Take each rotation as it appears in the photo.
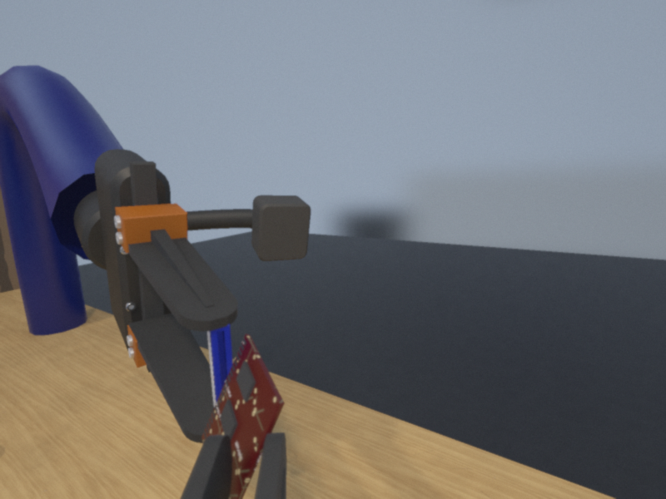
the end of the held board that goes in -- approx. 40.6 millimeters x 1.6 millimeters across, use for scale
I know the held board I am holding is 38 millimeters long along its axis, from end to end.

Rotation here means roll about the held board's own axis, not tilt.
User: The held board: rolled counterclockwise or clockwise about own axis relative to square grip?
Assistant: clockwise
